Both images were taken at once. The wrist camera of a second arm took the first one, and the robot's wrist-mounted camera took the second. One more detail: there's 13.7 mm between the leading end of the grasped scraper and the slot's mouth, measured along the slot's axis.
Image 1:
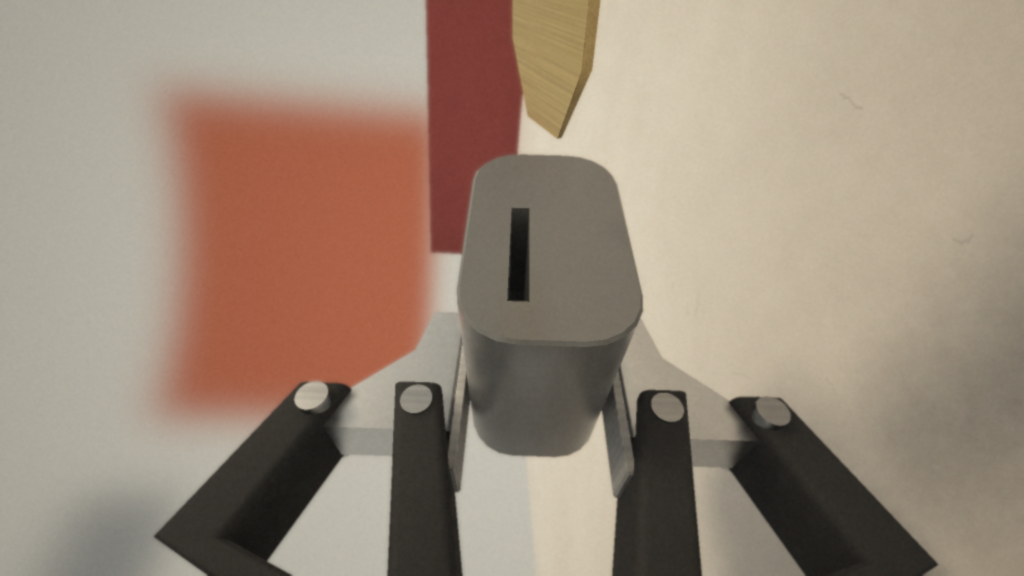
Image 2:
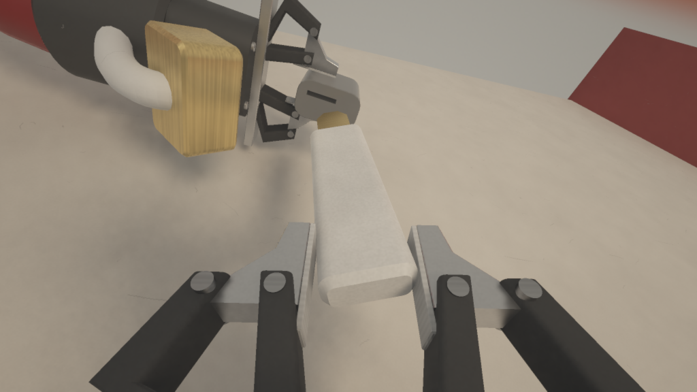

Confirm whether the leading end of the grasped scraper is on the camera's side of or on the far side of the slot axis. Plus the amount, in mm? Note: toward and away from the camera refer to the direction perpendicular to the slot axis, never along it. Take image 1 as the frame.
7.3 mm to the far side

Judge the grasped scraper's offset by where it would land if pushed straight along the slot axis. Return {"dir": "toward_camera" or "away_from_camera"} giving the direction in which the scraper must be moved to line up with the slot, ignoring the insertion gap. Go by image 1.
{"dir": "toward_camera"}

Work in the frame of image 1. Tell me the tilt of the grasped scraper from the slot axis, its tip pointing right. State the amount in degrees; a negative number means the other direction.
1

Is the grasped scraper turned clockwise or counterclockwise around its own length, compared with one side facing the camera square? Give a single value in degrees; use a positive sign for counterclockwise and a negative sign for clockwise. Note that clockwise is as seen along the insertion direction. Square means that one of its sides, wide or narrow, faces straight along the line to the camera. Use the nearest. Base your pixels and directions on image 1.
28

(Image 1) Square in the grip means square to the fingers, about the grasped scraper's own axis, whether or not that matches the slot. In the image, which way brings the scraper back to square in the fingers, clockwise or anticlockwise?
clockwise

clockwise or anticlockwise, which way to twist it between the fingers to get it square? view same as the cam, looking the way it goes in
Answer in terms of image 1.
clockwise

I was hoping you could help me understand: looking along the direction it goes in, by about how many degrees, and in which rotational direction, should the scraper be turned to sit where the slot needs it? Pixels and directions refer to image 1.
25° clockwise

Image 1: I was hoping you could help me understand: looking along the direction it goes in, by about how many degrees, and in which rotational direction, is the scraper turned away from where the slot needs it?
25° counterclockwise

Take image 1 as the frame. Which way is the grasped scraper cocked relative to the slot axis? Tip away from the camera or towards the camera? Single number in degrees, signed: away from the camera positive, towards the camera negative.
-8

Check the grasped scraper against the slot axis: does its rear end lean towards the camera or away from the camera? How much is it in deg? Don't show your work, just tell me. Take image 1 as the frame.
8° away

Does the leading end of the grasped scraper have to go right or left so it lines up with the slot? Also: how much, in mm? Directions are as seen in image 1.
2.1 mm left

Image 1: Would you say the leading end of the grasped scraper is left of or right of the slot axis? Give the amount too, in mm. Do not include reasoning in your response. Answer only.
2.1 mm right
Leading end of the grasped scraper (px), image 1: (543, 126)
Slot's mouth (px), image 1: (519, 249)
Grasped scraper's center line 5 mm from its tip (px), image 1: (546, 82)
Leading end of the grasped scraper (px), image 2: (330, 112)
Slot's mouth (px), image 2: (321, 97)
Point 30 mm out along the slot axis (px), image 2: (316, 114)
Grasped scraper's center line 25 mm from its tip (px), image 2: (334, 130)
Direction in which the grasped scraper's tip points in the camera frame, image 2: [-0.13, -0.59, 0.79]
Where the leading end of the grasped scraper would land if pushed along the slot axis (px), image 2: (332, 104)
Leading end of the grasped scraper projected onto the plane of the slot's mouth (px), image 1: (536, 215)
